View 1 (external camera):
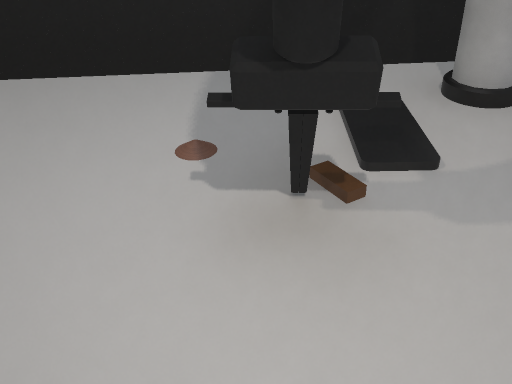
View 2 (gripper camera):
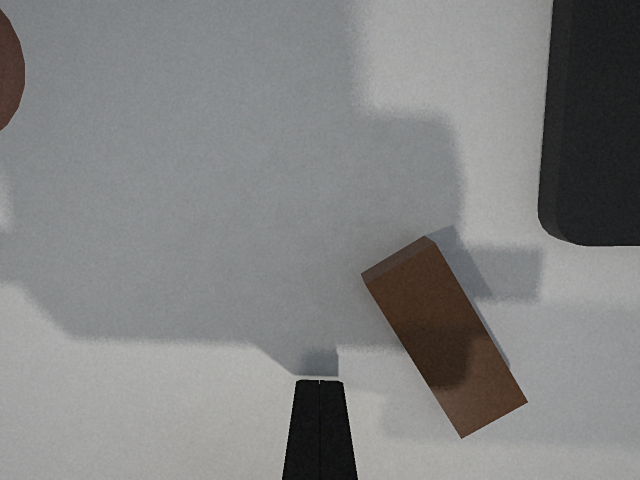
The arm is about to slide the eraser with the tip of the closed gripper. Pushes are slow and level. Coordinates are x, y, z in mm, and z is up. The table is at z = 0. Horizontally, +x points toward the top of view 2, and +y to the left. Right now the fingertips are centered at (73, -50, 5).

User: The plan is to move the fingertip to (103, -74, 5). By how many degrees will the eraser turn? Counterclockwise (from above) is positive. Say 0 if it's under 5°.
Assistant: -30

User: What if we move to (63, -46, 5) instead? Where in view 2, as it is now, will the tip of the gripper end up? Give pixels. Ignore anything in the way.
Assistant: (305, 421)

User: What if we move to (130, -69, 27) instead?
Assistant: (412, 182)
